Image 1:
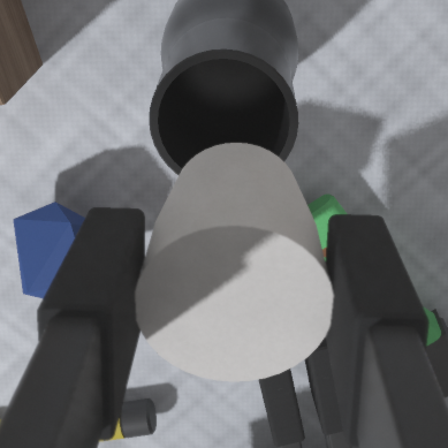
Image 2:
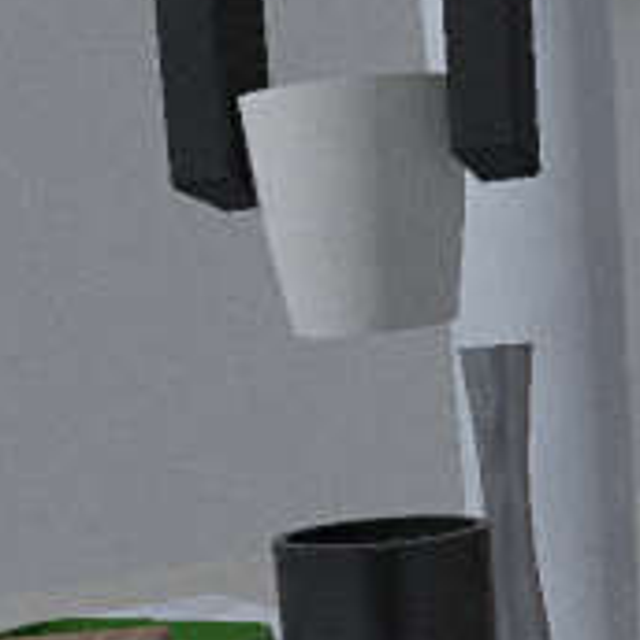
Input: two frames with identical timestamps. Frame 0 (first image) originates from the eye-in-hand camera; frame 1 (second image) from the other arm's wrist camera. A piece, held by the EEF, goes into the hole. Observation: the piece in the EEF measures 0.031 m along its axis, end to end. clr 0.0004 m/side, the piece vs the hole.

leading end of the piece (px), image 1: [236, 197]
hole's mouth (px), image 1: [223, 123]
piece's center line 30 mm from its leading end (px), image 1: [234, 305]
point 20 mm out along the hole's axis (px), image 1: [220, 157]
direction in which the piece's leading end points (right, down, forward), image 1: [0.00, -0.49, 0.87]
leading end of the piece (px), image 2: [377, 325]
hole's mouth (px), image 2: [380, 529]
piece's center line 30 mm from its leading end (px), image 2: [351, 95]
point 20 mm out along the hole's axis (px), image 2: [368, 393]
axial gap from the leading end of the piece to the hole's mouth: 29.3 mm
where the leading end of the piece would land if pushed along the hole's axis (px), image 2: [395, 532]
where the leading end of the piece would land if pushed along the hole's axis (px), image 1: [238, 140]
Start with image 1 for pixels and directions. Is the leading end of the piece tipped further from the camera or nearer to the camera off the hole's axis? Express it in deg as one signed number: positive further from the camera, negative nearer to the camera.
-7
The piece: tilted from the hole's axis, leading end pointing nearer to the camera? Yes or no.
yes
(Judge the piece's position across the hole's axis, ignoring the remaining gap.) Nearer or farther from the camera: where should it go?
nearer
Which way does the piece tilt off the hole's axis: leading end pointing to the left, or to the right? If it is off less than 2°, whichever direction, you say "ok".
ok
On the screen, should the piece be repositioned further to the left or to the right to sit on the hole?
It should be repositioned further to the left.
